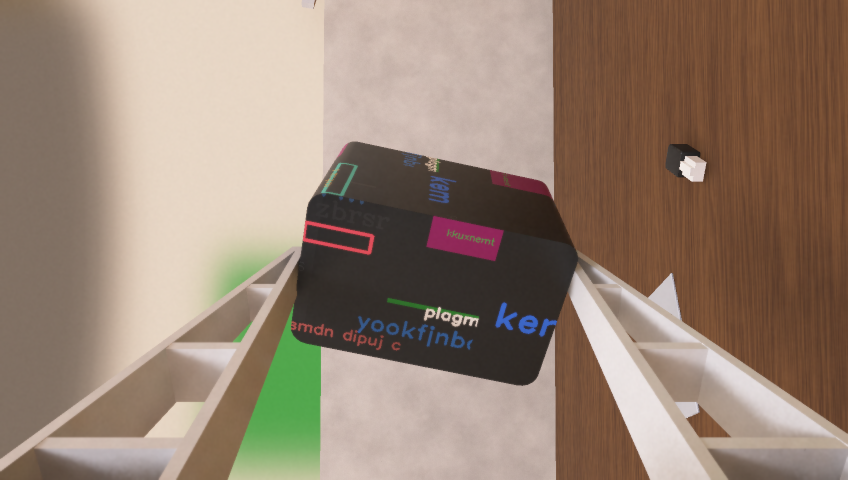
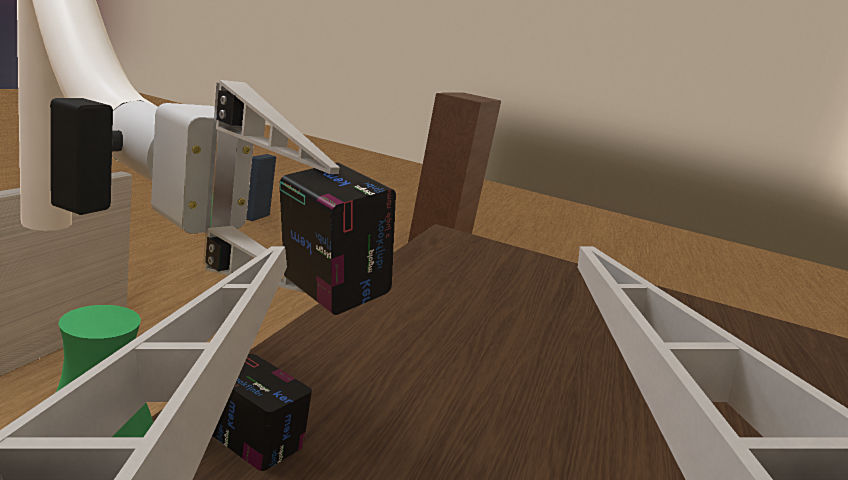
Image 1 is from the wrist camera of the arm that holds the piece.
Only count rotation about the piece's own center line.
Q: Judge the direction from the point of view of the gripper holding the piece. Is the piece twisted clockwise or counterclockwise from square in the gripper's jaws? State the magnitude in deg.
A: clockwise, 11.7°

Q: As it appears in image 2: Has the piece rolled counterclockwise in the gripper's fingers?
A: yes

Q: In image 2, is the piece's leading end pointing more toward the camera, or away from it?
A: toward
